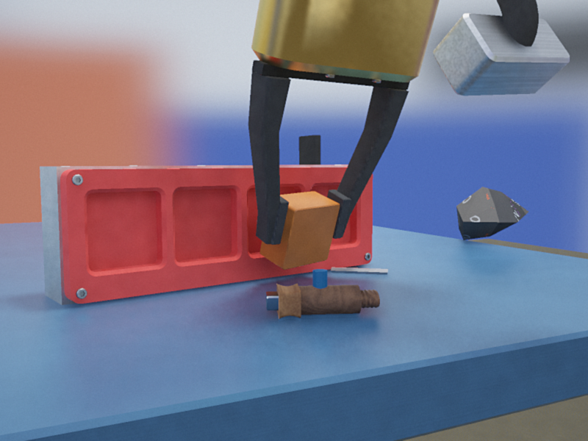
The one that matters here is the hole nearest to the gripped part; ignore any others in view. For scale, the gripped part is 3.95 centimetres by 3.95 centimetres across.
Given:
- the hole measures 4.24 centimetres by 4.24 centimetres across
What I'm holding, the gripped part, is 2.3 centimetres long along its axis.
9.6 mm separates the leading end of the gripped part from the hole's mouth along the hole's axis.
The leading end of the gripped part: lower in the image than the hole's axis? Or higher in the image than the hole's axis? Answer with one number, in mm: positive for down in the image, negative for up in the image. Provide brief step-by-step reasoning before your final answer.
Leading end at (287,222), hole at (277,220)
Gap along the axis ≈ 9.6 mm
Pushed straight in, it lands at (278,221)
Its miss has a component of 0.9 px down in the image
Scale that way ≈ 1.55 px/mm
Offset = 0.9 / 1.55 = 0.6 mm
=> 0.6

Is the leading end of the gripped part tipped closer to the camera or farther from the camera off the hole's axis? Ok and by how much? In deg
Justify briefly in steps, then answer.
Leading end at (287,222)
20 mm back along its center line: (309,234)
If it were straight, that would be at (307,224)
The difference has a component of 4.5 px farther from the camera
At about 1.28 px/mm, that's 4.5 / 1.28 = 3.5 mm
Its rear end leans asin(3.5 / 20) = 10° that way, so its leading end points closer to the camera
=> 10° closer

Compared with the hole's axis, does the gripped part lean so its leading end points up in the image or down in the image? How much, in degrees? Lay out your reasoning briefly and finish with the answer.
Leading end at (287,222)
20 mm back along its center line: (309,234)
If it were straight, that would be at (307,224)
The difference has a component of 9.8 px down in the image
At about 1.64 px/mm, that's 9.8 / 1.64 = 6.0 mm
Its rear end leans asin(6.0 / 20) = 17° that way, so its leading end points up in the image
=> 17° up

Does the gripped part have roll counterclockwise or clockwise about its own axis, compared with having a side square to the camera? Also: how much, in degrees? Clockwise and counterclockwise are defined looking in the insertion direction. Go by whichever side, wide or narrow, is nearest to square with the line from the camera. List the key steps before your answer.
Across its leading end, its midline runs from (282,249) to (293,194)
Square to the camera, that would run from (272,248) to (302,196)
So it's rolled about 27° counterclockwise
=> 27° counterclockwise

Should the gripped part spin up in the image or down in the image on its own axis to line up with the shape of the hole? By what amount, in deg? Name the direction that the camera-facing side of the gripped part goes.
1° up

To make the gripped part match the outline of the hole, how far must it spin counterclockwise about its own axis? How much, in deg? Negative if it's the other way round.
-1
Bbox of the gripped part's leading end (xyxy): [259, 191, 314, 253]
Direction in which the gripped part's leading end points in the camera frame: [-0.67, -0.38, 0.64]
